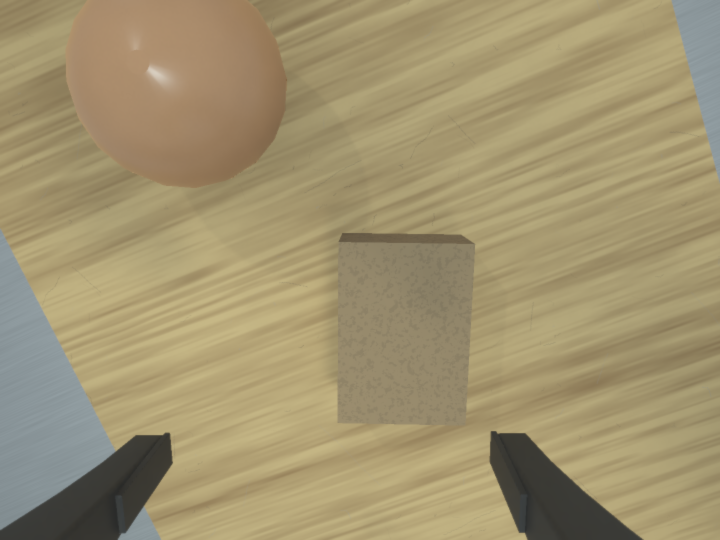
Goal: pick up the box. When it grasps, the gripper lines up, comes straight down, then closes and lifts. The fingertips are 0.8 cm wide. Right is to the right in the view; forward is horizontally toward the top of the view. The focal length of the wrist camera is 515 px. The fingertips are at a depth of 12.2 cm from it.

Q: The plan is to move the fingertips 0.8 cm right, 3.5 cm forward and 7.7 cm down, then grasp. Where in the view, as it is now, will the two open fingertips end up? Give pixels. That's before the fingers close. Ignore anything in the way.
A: [265, 252] and [468, 250]

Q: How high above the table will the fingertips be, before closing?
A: 0.4 cm

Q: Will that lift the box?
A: Yes

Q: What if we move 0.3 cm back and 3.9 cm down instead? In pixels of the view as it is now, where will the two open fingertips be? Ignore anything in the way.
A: [219, 390] and [460, 388]

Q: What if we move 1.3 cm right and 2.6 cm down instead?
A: [251, 399] and [514, 398]
